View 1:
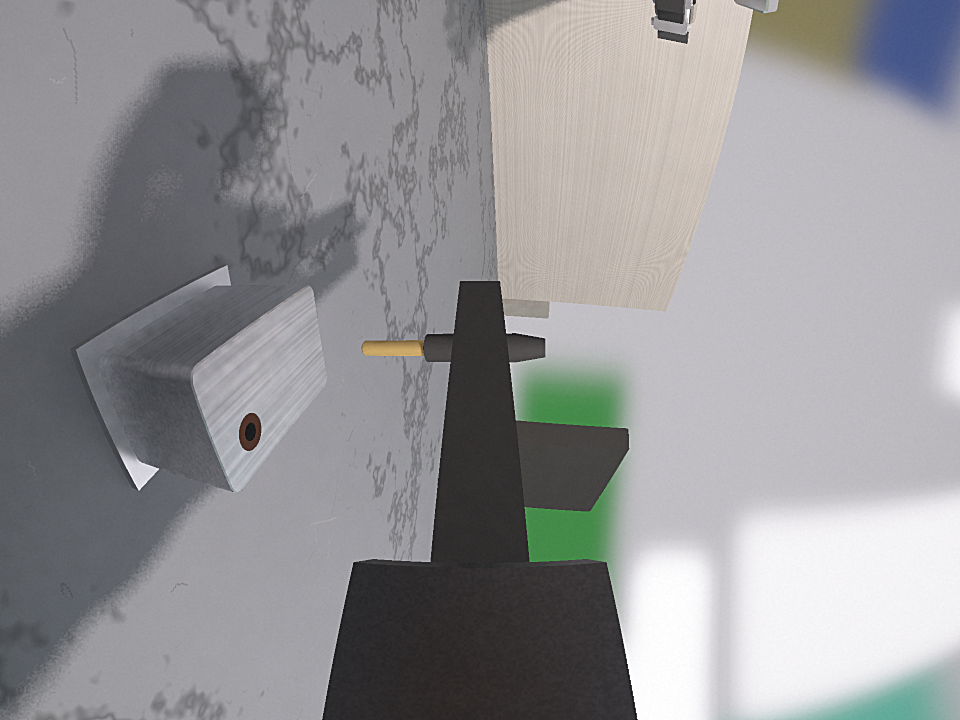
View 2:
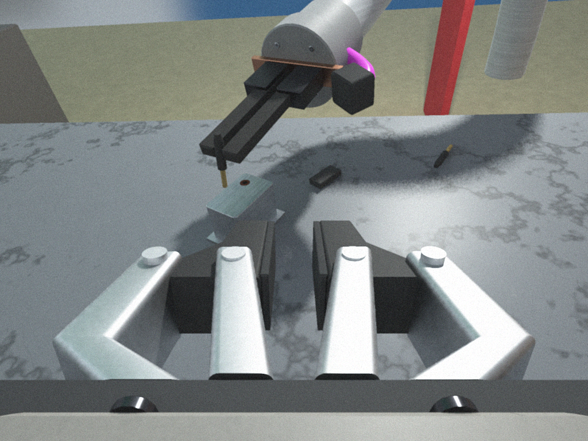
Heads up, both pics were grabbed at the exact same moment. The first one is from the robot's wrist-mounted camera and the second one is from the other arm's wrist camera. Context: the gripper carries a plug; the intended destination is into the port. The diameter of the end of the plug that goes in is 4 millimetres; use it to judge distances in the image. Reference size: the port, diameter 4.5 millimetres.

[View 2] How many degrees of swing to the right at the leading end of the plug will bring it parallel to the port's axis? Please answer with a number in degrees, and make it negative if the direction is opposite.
4
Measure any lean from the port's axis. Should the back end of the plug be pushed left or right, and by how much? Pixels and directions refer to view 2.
Left, 4°
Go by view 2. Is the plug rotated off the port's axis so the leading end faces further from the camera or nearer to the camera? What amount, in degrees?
3 deg further
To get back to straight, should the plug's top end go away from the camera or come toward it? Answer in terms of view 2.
Away
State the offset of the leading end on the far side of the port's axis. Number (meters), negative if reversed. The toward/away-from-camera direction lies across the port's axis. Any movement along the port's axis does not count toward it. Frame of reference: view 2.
-0.027
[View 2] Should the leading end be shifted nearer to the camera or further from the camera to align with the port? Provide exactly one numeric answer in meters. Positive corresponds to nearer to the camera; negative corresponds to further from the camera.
-0.027
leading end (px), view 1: [363, 348]
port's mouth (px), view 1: [250, 431]
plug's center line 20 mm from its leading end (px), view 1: [435, 347]
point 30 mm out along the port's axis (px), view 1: [363, 451]
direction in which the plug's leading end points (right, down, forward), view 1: [-0.98, 0.00, 0.18]
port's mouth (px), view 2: [244, 182]
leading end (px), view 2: [225, 186]
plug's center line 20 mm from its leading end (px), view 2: [222, 165]
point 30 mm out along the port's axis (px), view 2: [239, 153]
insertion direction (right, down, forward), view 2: [0.07, 0.74, 0.67]
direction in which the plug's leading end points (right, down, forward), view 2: [-0.02, 0.72, 0.69]
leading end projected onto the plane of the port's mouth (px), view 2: [229, 205]
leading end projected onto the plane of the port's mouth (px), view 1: [302, 343]
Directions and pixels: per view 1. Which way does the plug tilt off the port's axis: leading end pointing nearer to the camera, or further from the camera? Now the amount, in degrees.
4 deg further
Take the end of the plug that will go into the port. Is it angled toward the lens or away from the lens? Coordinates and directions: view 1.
Away from the lens
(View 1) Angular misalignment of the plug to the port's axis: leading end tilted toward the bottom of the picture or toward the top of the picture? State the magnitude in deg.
4 deg down
